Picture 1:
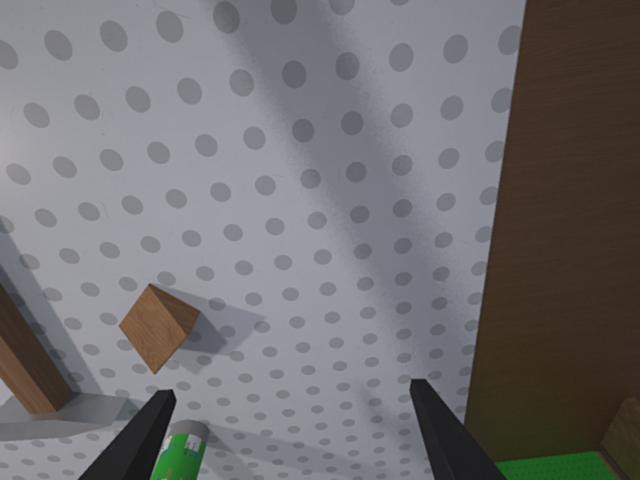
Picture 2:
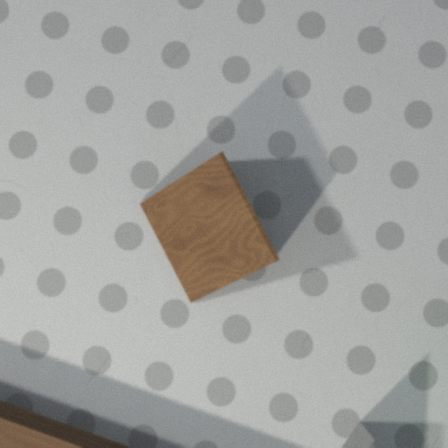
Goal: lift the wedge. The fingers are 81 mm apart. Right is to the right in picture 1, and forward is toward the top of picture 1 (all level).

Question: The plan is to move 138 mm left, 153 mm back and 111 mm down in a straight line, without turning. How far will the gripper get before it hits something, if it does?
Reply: All the way
